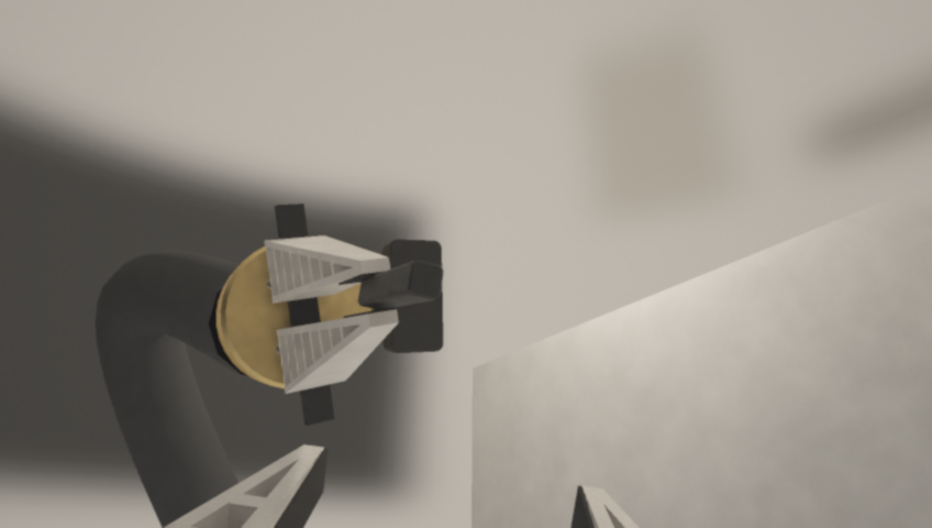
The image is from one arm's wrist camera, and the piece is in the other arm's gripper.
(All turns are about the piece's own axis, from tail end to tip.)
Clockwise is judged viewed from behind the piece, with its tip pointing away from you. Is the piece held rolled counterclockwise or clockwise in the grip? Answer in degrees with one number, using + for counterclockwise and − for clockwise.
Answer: 19.2
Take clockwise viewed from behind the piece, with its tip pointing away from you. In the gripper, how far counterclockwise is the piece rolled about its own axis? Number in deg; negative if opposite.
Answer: 19.2
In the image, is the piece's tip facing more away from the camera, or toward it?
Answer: Toward
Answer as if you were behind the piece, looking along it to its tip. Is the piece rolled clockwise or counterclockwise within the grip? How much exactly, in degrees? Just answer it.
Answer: 19.2° counterclockwise
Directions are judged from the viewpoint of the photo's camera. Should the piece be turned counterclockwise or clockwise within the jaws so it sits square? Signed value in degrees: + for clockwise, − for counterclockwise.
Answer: -19.2
